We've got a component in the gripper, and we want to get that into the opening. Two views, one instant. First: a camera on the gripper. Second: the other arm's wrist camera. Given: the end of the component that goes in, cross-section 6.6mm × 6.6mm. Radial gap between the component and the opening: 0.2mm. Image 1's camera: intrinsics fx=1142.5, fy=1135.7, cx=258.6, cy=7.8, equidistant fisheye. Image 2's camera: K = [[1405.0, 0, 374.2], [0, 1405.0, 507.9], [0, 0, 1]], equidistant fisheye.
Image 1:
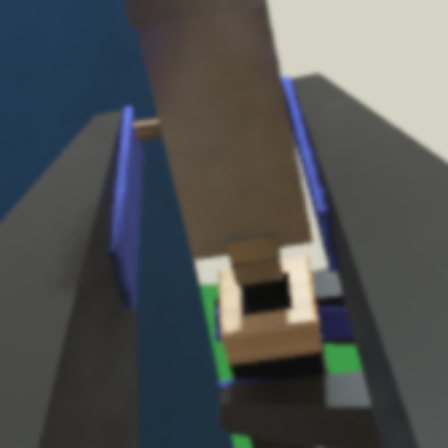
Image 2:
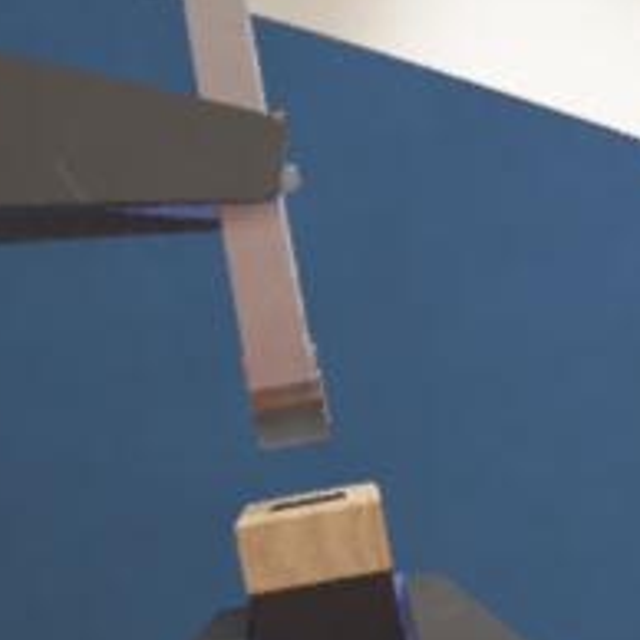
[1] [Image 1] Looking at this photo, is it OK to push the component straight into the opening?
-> Yes. It's lined up and straight, so guide it straight in.
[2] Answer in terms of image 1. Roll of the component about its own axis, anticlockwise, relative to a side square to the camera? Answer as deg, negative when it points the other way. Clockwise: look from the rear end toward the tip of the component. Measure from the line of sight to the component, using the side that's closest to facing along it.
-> -6
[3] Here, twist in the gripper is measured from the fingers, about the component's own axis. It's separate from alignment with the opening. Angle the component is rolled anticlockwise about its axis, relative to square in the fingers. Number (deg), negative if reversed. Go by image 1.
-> -3
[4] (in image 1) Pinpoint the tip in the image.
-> [258, 266]
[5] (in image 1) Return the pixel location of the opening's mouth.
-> [265, 293]
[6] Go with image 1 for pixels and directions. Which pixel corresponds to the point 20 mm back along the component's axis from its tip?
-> [234, 157]
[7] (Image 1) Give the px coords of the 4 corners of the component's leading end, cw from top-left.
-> [233, 252], [280, 245], [284, 279], [235, 286]
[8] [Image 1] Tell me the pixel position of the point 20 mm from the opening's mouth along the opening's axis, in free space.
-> [243, 190]
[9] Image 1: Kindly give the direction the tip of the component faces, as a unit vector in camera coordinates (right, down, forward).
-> [0.15, 0.83, 0.54]
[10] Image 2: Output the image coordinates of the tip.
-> [295, 440]
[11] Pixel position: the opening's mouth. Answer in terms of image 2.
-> [308, 501]
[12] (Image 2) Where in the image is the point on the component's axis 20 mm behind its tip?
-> [257, 230]
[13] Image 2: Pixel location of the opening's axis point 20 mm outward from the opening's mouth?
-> [269, 291]
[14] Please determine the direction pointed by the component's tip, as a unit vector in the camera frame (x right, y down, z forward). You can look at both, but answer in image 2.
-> [0.18, 0.98, 0.12]
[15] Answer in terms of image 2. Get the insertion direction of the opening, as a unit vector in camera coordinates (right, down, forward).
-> [0.18, 0.98, 0.12]
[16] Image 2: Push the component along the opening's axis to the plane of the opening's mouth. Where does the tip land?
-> [307, 501]
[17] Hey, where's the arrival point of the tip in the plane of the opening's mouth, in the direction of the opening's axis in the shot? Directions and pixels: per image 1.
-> [264, 294]
